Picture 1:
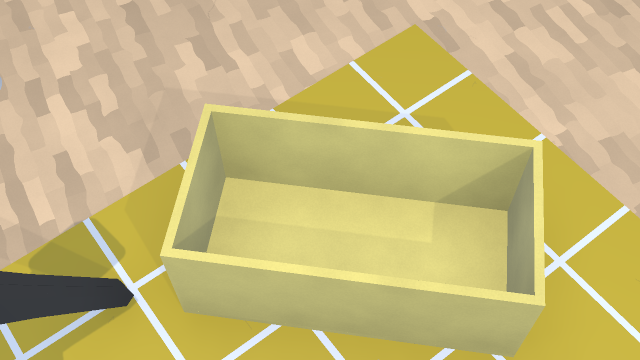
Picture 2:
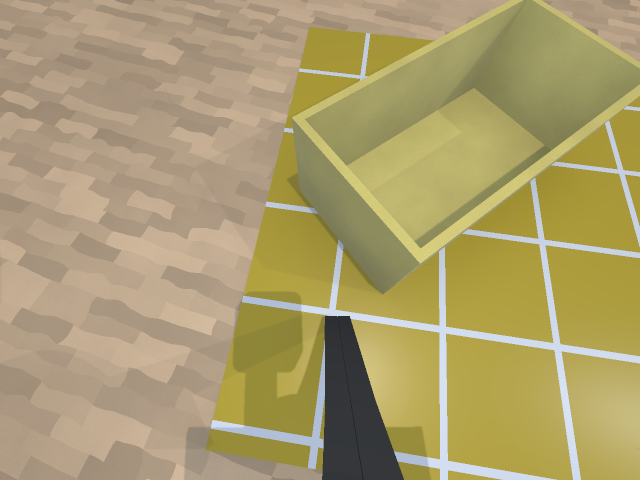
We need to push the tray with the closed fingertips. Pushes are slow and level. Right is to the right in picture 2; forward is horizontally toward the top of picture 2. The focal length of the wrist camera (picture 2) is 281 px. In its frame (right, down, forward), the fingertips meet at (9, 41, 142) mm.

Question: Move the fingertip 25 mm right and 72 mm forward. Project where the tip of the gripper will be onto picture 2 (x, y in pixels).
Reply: (376, 195)

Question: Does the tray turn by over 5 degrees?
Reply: Yes.
